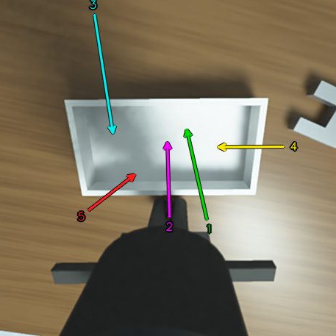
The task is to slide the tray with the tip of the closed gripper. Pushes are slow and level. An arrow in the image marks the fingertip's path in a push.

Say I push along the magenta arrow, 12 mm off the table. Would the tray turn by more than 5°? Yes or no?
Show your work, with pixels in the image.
The push goes from (169, 216) to (167, 142).
In the image, it goes mostly up.
The center of mass is at (168, 146).
The push's line passes through the center of mass.
Pushing up, through the center of mass, slides it with almost no turn.
Answer: No
